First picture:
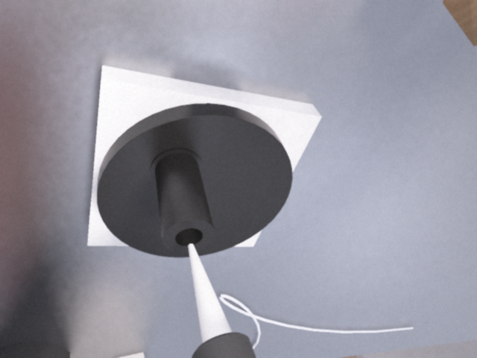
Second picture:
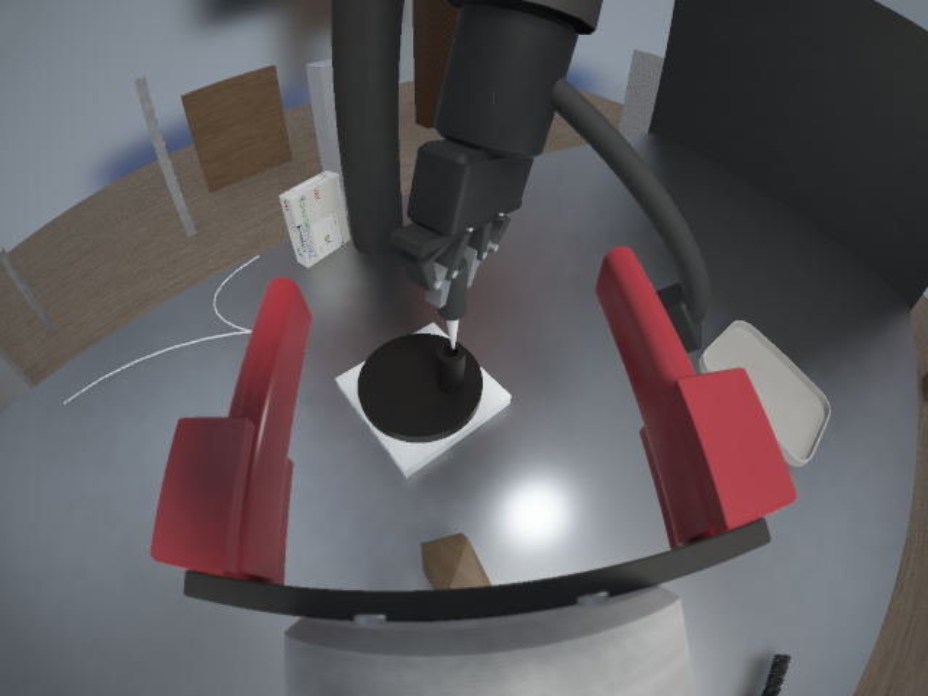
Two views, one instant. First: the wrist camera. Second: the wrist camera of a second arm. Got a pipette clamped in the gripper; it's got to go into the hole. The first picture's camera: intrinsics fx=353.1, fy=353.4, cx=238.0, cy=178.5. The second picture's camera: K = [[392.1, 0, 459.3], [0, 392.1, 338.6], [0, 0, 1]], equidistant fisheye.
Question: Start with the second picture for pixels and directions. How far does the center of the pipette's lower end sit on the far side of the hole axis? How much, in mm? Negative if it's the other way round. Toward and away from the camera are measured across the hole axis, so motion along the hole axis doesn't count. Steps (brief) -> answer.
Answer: The second picture: tip at (453, 347), hole at (450, 351)
The first picture: tip at (190, 245), hole at (189, 237)
Let g be the gap along the axis, d the offset away from the second picture's camera, and s the offset to the right in the second picture
s ≈ 1.9 mm
In the second picture it looks 2.7 mm out along the axis: 0.64 g + 0.77 d = 2.7
In the first picture it looks 0.1 mm across the axis (right is positive): -0.85 d - 0.53 s = 0.1
Solving: g = 5.8 mm, d = -1.3 mm
=> -1.3
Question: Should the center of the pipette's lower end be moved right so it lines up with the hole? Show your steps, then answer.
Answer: Tip at (453, 347), hole at (450, 351)
Gap along the axis ≈ 5.7 mm
Pushed straight in, it lands at (453, 352)
Its miss has a component of 2.7 px right
Scale that way ≈ 1.41 px/mm
Offset = 2.7 / 1.41 = 1.9 mm
=> No
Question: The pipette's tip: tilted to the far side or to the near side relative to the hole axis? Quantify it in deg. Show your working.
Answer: If it were straight, the pipette would be seen about 40° from end-on
It's seen about 35° from end-on
Its tail end leans 40 - 35 = 5° to the near side, so its tip points to the far side
=> Far side, 5°
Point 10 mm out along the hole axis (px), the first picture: (192, 258)
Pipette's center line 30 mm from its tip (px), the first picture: (211, 317)
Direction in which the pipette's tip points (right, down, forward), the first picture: [-0.32, -0.63, 0.71]
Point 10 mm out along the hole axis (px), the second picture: (450, 342)
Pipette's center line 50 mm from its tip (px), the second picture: (452, 299)
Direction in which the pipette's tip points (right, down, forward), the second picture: [0.00, 0.59, 0.81]
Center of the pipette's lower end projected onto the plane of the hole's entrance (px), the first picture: (188, 233)
